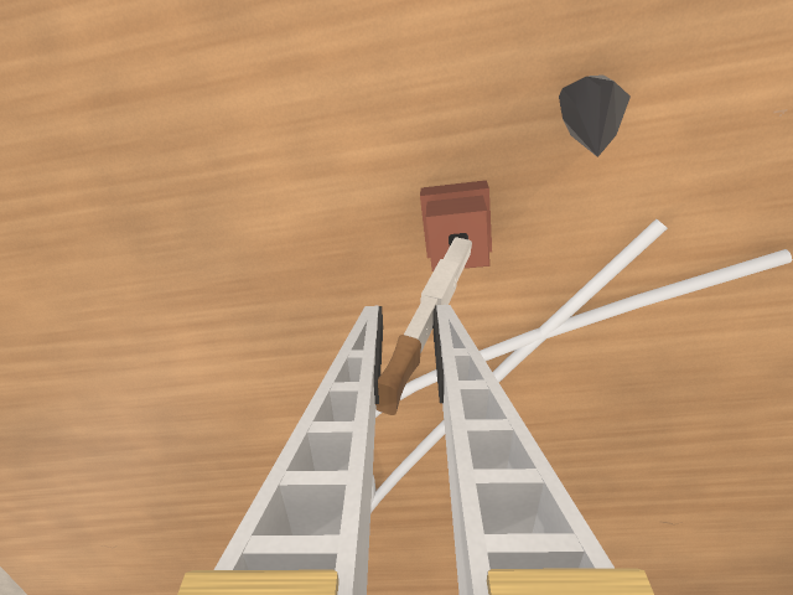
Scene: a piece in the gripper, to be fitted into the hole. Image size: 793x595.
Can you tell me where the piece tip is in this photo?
(462, 246)
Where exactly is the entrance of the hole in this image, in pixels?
(458, 242)
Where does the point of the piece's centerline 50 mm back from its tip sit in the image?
(399, 370)
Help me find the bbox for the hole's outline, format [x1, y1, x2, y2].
[447, 232, 469, 252]
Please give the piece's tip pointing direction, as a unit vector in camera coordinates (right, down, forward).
[0.36, -0.59, 0.72]
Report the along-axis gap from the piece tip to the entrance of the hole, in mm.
7.4 mm
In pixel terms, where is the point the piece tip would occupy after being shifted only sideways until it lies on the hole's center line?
(459, 252)
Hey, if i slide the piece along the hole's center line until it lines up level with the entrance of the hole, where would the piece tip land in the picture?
(461, 236)
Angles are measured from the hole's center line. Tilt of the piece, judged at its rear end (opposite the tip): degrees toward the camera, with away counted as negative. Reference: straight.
-7°
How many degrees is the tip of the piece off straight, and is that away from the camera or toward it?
7°, toward the camera
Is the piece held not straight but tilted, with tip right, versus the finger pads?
yes
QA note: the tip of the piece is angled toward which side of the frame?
Right
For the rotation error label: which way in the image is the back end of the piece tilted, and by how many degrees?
Left, 18°
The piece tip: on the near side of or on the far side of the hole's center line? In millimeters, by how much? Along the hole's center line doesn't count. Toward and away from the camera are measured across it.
near side, 1.9 mm
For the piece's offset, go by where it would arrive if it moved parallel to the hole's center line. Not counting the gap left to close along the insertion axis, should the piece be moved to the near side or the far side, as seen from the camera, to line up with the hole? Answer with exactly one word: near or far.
far
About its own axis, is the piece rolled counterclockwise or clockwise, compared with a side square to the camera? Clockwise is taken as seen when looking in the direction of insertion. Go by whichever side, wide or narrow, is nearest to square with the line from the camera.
counterclockwise
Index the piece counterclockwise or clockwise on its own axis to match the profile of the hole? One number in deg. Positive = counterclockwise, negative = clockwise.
12
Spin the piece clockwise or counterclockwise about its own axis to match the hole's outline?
counterclockwise
